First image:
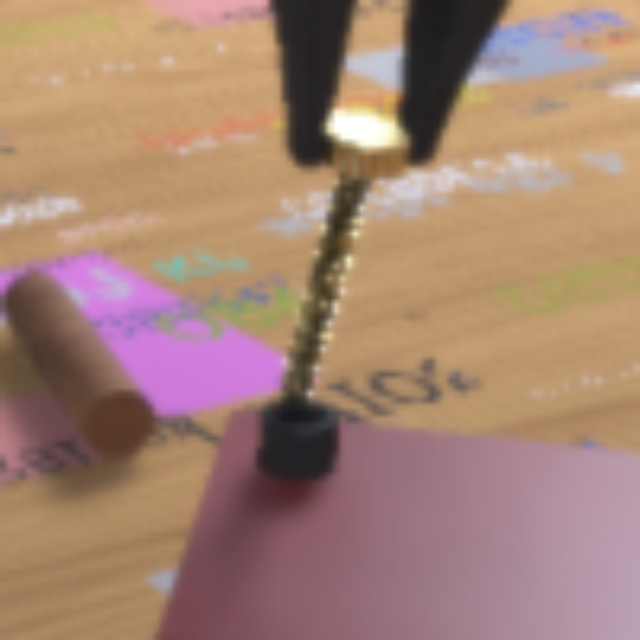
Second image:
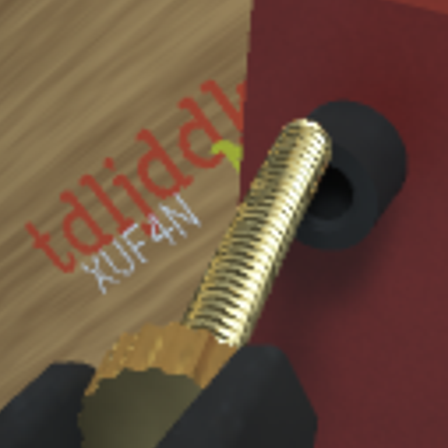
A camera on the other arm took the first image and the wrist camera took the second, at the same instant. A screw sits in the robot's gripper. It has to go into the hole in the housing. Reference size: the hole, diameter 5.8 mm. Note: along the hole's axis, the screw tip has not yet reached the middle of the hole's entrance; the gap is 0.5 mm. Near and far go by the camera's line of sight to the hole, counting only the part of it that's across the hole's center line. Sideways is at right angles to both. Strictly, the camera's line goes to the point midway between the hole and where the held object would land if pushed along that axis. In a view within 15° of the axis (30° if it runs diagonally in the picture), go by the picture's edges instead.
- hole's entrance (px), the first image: (300, 414)
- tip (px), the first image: (294, 395)
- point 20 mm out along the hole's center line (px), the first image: (312, 277)
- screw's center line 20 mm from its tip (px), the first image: (330, 264)
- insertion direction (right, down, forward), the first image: [-0.02, 0.89, 0.45]
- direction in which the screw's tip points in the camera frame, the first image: [-0.19, 0.86, 0.47]
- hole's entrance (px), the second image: (319, 195)
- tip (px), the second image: (305, 144)
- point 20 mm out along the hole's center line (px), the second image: (220, 321)
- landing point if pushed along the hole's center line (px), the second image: (307, 141)
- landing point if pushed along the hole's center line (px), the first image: (293, 398)
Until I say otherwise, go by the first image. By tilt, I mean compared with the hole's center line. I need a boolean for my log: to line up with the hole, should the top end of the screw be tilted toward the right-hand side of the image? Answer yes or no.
no
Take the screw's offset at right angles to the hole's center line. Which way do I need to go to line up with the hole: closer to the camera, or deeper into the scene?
Closer to the camera.
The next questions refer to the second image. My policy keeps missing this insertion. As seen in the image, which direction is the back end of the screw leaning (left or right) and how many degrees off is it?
Right, 8 degrees
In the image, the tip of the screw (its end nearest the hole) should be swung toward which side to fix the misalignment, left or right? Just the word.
right
